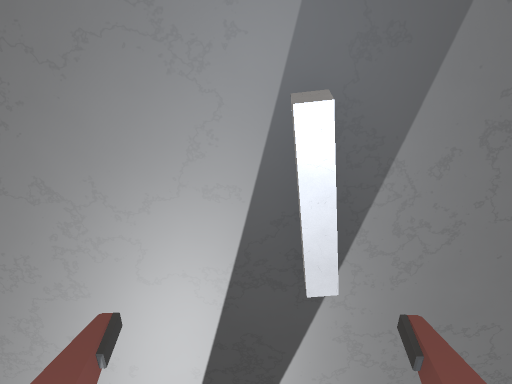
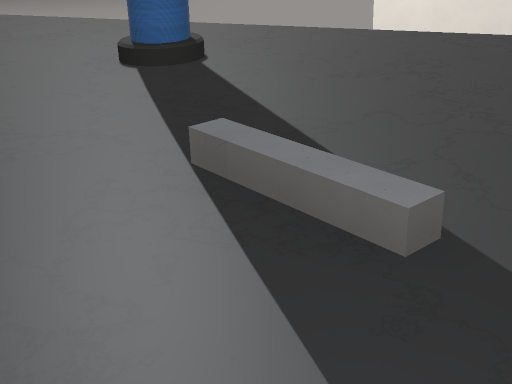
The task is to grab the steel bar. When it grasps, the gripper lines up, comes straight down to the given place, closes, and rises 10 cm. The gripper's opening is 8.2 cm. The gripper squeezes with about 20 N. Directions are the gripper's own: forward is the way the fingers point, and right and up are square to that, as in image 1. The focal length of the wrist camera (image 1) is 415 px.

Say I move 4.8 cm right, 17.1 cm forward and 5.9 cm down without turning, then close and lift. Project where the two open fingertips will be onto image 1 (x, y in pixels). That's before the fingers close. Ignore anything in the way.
(268, 199) and (382, 200)

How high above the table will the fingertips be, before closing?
0.8 cm

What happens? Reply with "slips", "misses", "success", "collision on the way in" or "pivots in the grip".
success
